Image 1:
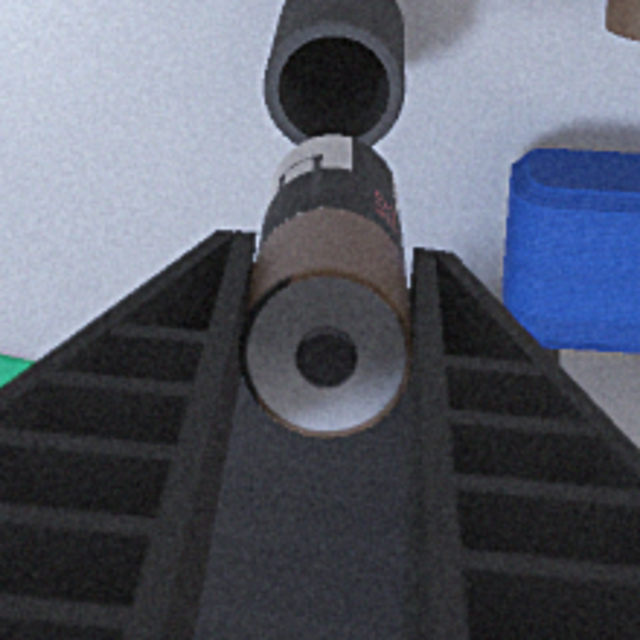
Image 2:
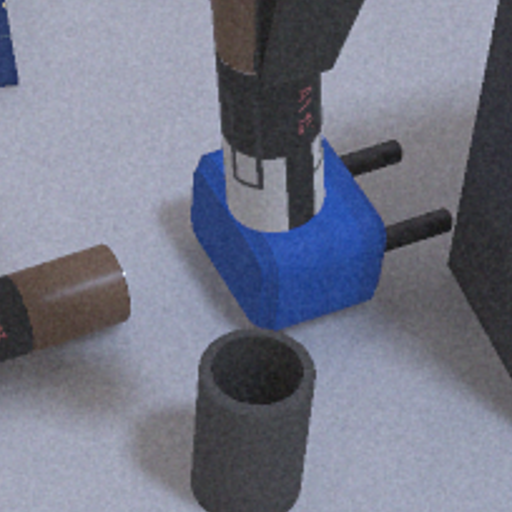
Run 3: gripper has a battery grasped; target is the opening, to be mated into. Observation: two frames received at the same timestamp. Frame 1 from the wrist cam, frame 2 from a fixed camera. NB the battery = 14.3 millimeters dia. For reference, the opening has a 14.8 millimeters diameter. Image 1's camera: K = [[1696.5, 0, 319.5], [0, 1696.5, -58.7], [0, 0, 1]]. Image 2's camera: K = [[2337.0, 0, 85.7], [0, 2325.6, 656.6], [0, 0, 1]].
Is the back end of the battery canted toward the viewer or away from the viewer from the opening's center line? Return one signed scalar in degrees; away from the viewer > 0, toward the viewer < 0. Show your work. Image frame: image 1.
If it were straight, the battery would be seen about 21° from end-on
It's seen about 15° from end-on
Its back end leans 21 - 15 = 6° toward the viewer, so its tip points away from the viewer
=> -6
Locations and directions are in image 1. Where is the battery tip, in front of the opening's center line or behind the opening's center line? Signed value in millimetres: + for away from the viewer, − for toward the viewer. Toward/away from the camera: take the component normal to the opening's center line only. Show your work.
Image 1: tip at (333, 197), opening at (334, 89)
Image 2: tip at (275, 197), opening at (257, 369)
Let g be the gap along the axis, d the offset away from image 1's camera, and s the offset to the right in image 1
s ≈ 1.3 mm
In image 1 it looks 11.8 mm out along the axis: 0.3 g + 0.95 d - 0.01 s = 11.8
In image 2 it looks 25.3 mm out along the axis: 0.66 g + 0.34 d + 0.67 s = 25.3
Solving: g = 36.6 mm, d = 0.9 mm
=> 0.9
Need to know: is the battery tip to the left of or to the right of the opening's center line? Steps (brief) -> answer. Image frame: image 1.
Tip at (333, 197), opening at (334, 89)
Gap along the axis ≈ 36.5 mm
Pushed straight in, it lands at (343, 96)
Its miss has a component of 10.3 px to the right
Scale that way ≈ 7.61 px/mm
Offset = 10.3 / 7.61 = 1.4 mm
=> Right
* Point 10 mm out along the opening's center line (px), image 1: (331, 113)
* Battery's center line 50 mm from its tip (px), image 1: (326, 354)
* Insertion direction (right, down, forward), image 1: [0.04, -0.22, 0.97]
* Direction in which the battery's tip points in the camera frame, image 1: [0.02, -0.10, 0.99]
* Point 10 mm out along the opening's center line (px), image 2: (261, 327)
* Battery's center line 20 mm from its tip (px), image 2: (270, 98)
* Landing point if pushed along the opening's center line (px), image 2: (258, 362)
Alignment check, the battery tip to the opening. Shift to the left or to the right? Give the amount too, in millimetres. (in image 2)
Left, 0.1 mm
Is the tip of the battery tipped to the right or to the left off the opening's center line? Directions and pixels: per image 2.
Right
